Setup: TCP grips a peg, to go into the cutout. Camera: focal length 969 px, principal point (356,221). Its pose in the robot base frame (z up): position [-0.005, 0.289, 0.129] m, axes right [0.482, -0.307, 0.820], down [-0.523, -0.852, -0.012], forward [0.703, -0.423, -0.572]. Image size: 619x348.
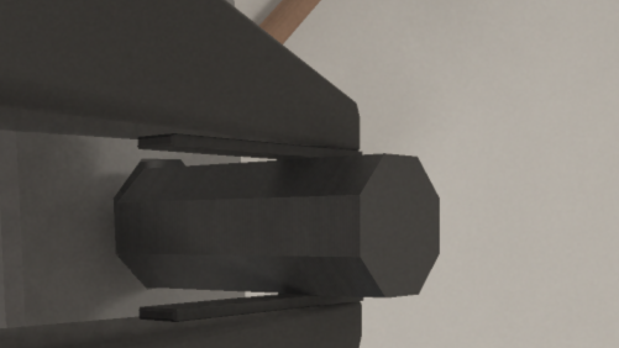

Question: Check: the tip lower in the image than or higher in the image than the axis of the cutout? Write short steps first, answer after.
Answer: Tip at (163,227), cutout at (164,223)
Gap along the axis ≈ 4.3 mm
Pushed straight in, it lands at (141,228)
Its miss has a component of 4.7 px toward the bottom of the picture
Scale that way ≈ 7.07 px/mm
Offset = 4.7 / 7.07 = 0.7 mm
Answer: lower
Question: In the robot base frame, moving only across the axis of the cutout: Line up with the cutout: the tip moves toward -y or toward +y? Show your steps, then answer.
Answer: Move toward the bottom of the picture ≈ -0.7 mm, along [-0.52, -0.86, 0.00]
Move further from the camera ≈ 4.4 mm, along [0.86, -0.52, 0.00]
y: -0.7 × -0.86 + 4.4 × -0.52 = -1.7 mm
Answer: -y
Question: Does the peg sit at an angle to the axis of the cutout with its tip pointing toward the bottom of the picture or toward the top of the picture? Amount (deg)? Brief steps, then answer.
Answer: Tip at (163,227)
30 mm back along its center line: (336,226)
If it were straight, that would be at (341,225)
The difference has a component of 0.3 px toward the bottom of the picture
At about 8.41 px/mm, that's 0.3 / 8.41 = 0.0 mm
Its tail end leans asin(0.0 / 30) = 0° that way
Answer: 0°
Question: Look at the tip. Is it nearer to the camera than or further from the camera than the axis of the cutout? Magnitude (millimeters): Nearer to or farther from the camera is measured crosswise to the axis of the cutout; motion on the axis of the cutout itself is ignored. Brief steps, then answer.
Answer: Tip at (163,227), cutout at (164,223)
Gap along the axis ≈ 4.3 mm
Pushed straight in, it lands at (141,228)
Its miss has a component of 22.9 px nearer to the camera
Scale that way ≈ 5.27 px/mm
Offset = 22.9 / 5.27 = 4.3 mm
Answer: nearer, 4.3 mm
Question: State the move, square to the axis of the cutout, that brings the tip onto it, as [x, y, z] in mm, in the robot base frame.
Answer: [4.1, -1.7, 0.0]
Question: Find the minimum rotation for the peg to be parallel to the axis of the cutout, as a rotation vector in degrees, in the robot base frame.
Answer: [1, 2, 0]
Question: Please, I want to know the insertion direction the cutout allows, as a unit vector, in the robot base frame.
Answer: [0.00, 0.00, -1.00]
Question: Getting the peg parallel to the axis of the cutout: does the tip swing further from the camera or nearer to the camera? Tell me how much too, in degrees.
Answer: nearer, 2°
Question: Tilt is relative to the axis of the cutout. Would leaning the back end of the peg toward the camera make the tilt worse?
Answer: Yes
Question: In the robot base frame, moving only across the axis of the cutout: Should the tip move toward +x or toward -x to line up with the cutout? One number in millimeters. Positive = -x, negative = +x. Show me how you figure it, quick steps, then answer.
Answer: Move toward the bottom of the picture ≈ -0.7 mm, along [-0.52, -0.86, 0.00]
Move further from the camera ≈ 4.4 mm, along [0.86, -0.52, 0.00]
x: -0.7 × -0.52 + 4.4 × 0.86 = 4.1 mm
Answer: -4.1
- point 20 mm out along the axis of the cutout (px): (272,221)
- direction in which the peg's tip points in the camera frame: [-0.80, 0.01, 0.60]
